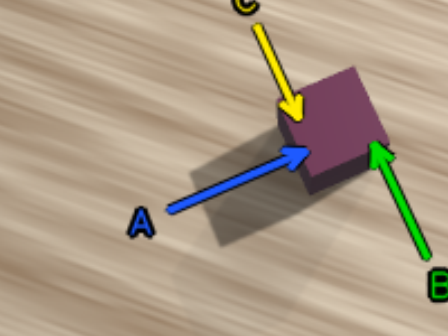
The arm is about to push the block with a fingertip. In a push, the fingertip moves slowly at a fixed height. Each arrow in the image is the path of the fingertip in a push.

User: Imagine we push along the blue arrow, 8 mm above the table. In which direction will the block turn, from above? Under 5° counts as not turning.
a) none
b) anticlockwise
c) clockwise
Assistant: a
